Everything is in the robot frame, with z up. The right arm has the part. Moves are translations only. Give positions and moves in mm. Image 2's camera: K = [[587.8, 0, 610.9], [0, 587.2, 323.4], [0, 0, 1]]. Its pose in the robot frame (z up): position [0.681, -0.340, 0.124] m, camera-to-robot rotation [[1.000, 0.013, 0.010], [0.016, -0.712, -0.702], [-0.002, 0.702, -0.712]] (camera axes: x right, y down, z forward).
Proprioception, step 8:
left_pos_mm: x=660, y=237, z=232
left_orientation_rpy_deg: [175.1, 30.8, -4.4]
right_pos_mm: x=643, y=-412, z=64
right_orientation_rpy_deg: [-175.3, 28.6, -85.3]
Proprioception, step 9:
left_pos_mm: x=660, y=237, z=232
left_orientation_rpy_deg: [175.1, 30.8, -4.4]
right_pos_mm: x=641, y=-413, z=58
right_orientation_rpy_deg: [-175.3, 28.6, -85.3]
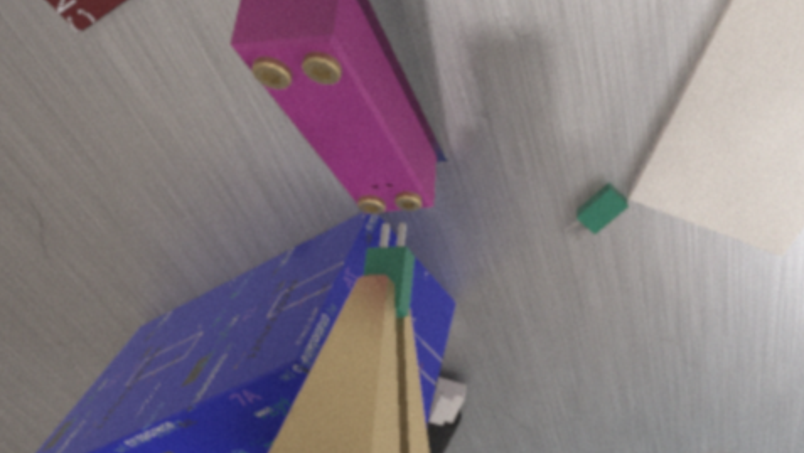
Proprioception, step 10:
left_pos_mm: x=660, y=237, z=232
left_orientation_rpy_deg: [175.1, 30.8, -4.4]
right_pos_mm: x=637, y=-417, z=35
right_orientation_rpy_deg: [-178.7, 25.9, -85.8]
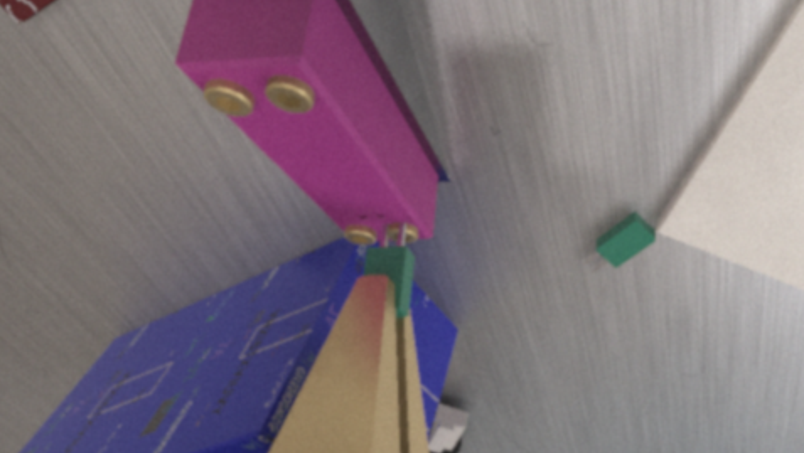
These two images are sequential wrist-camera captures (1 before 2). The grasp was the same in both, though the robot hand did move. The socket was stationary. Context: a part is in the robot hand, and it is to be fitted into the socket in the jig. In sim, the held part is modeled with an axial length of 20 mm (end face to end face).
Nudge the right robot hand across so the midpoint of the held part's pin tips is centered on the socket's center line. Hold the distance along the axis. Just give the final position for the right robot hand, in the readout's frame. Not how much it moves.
x=632, y=-417, z=35
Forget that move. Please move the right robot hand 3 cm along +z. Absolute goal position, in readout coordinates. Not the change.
x=637, y=-417, z=65
